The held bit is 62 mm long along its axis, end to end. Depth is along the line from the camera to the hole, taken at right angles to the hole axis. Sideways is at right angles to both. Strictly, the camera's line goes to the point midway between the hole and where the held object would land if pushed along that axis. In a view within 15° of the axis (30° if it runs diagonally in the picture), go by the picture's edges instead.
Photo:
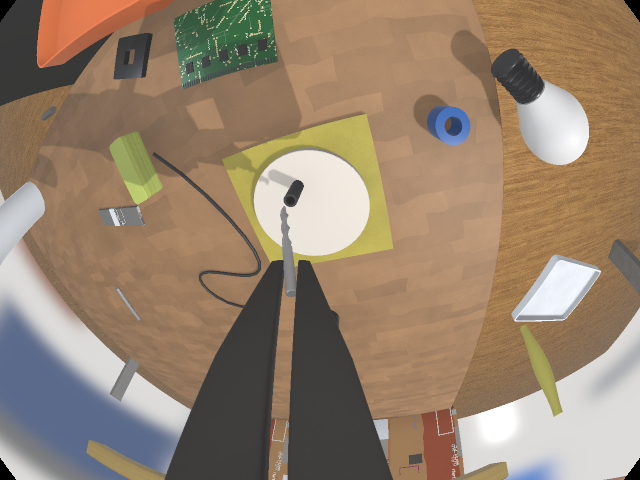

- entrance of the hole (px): (290, 200)
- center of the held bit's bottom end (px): (283, 209)
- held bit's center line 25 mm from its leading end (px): (286, 235)
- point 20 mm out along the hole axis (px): (282, 216)
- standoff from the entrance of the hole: 1.7 mm
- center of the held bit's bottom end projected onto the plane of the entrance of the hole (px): (284, 208)
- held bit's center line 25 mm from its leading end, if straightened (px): (272, 231)

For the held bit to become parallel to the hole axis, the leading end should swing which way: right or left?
right

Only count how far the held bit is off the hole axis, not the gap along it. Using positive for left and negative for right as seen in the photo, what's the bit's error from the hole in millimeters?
+1.0 mm

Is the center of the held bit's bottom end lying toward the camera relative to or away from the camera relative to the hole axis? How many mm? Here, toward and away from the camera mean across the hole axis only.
6.1 mm away
